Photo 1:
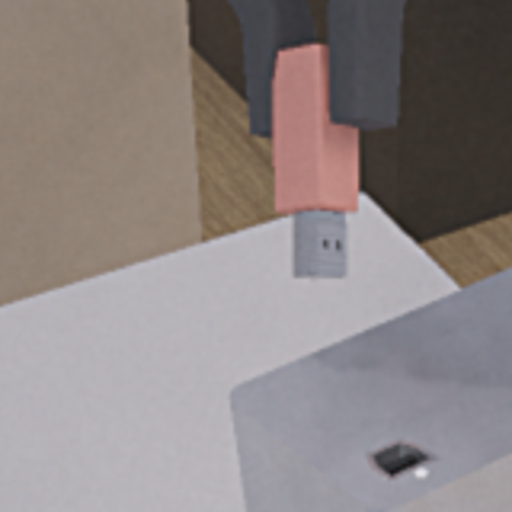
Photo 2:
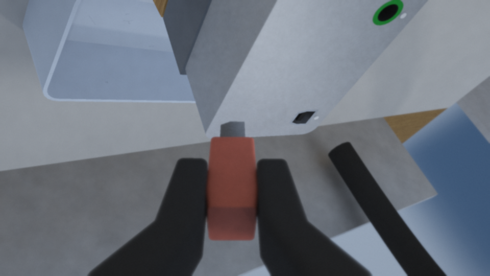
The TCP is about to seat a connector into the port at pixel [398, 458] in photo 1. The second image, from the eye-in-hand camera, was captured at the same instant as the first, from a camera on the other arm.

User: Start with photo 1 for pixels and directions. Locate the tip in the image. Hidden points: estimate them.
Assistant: (318, 277)

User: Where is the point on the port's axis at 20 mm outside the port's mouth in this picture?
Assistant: (389, 358)

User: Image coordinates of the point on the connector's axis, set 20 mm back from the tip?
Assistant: (316, 169)

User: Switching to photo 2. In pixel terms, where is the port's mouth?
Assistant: (303, 117)

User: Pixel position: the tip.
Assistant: (232, 132)

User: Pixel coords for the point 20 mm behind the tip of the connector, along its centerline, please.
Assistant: (232, 169)

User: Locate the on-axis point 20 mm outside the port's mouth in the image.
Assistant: (322, 160)

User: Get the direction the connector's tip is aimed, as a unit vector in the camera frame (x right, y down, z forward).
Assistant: [-0.02, -0.50, 0.86]

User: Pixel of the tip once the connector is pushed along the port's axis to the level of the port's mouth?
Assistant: (220, 97)

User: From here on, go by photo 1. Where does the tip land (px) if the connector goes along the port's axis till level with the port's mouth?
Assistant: (325, 341)

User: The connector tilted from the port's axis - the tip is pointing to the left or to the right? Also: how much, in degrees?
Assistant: 5 degrees left

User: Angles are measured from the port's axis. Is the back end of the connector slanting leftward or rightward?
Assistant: It slants rightward.

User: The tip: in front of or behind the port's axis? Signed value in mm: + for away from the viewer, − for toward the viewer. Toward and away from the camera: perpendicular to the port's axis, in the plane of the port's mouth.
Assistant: +41.7

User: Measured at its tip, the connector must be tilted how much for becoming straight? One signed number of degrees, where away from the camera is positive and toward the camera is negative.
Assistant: +34°

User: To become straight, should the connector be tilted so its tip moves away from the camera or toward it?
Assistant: It should be tilted so its tip moves away from the camera.

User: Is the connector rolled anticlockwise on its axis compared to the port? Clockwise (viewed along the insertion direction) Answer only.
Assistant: Yes

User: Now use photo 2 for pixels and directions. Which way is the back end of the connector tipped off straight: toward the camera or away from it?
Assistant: The back end is tipped toward the camera.

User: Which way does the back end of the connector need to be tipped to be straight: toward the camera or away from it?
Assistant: The back end needs to be tipped away from the camera.
